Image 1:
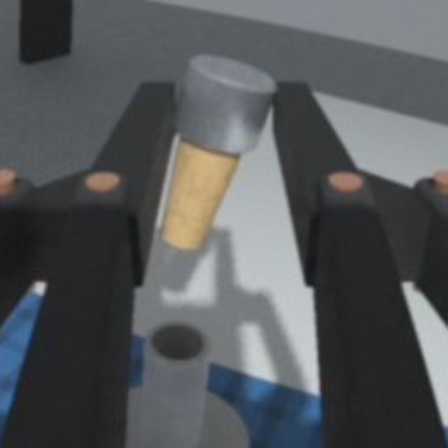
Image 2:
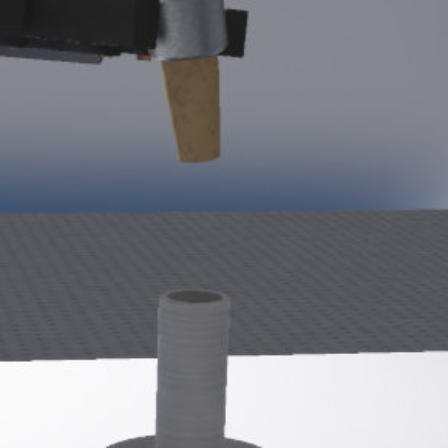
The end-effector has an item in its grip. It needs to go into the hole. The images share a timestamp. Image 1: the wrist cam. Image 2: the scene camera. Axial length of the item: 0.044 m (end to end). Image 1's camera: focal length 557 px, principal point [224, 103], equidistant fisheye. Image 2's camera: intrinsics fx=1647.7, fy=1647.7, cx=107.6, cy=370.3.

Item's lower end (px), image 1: [181, 236]
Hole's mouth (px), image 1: [177, 341]
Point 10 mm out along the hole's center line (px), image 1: [179, 316]
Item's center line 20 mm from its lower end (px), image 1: [203, 166]
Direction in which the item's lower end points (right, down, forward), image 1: [-0.29, 0.91, 0.29]
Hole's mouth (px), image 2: [194, 296]
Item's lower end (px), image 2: [199, 156]
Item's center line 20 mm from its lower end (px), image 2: [192, 83]
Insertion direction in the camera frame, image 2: [-0.02, 0.96, 0.26]
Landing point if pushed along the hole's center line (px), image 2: [195, 295]
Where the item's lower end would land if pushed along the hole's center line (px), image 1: [173, 344]
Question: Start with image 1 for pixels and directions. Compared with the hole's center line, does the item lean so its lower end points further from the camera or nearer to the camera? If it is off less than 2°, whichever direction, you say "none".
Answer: none
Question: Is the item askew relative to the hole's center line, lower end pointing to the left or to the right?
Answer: Left
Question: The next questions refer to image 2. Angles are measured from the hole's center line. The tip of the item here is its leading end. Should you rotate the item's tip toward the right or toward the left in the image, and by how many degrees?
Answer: Toward the left, 8°
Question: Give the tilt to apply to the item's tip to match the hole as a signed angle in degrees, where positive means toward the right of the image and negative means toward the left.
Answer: -8°
